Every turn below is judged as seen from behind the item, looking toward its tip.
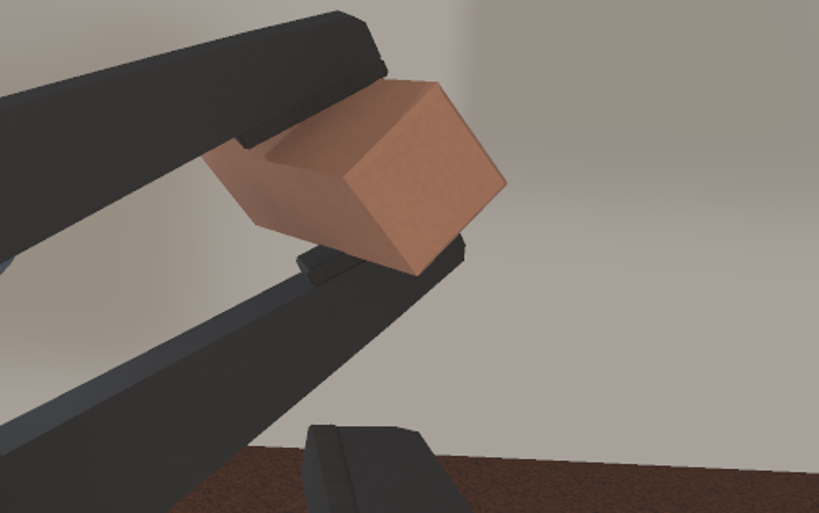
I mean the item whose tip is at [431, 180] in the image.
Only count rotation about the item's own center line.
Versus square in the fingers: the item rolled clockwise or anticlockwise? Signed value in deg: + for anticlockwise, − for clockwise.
-11
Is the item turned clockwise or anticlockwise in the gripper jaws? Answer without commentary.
clockwise
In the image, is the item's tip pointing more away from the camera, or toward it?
toward
